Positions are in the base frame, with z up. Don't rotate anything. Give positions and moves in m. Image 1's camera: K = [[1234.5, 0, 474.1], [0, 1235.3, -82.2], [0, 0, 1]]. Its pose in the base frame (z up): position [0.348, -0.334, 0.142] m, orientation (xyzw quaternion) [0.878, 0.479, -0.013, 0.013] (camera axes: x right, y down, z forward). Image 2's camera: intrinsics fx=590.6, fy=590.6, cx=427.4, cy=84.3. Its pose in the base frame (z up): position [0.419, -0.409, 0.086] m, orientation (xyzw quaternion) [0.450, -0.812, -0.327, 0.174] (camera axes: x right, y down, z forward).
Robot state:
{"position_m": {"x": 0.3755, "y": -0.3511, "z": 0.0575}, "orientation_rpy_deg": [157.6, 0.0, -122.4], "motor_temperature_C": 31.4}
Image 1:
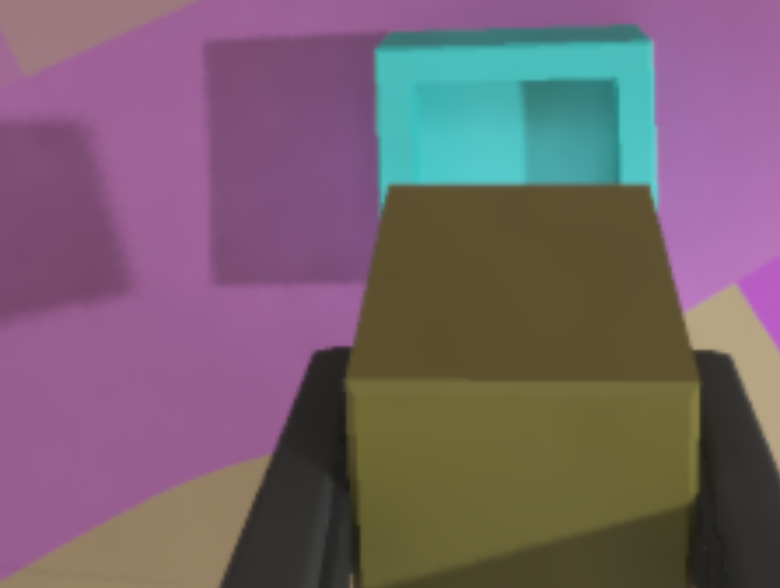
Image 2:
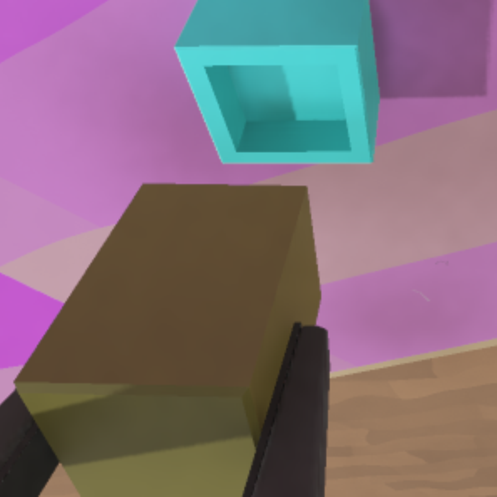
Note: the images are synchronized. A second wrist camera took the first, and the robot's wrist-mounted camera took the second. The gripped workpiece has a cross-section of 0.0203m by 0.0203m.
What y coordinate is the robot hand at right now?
-0.3511 m
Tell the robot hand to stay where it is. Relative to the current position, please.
{"x": 0.0000, "y": 0.0000, "z": 0.0000}
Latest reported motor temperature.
31.4 C
